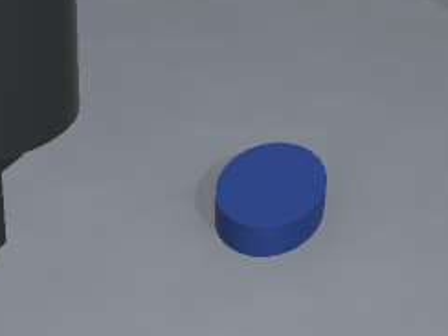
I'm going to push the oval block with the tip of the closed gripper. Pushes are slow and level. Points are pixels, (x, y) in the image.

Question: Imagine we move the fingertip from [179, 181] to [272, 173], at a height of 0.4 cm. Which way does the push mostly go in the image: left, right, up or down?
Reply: right

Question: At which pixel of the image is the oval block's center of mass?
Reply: [270, 196]

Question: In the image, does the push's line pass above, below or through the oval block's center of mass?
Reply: Above it

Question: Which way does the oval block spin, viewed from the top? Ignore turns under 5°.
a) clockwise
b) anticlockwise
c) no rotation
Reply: a
